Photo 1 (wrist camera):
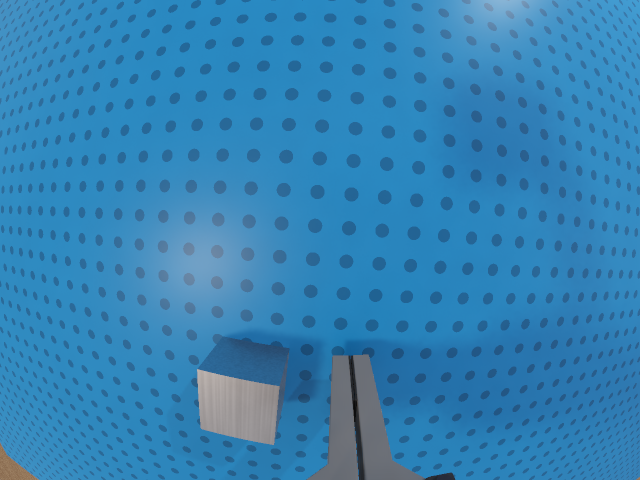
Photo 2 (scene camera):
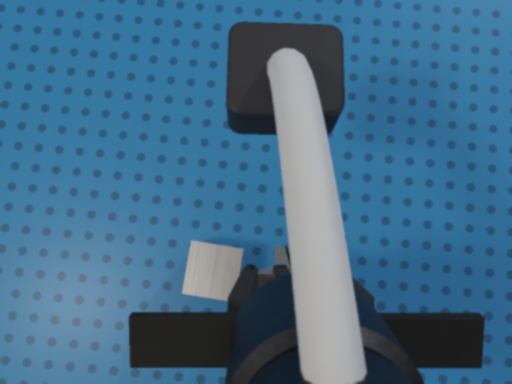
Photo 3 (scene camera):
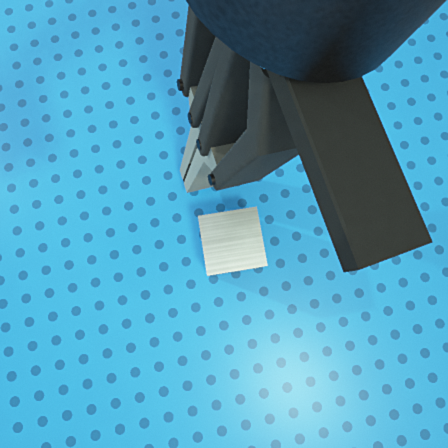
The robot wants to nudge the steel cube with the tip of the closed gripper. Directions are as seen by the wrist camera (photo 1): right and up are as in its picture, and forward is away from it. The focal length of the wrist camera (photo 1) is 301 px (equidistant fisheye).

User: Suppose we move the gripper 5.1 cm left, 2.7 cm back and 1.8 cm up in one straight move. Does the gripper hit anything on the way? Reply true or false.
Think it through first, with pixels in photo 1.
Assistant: Path of the gripper's tip: (349, 370) to (198, 346)
Height above the table: 0.9 cm to 3.4 cm
After 2.2 cm, a finger hits the steel cube at (278, 386).
Answer: true
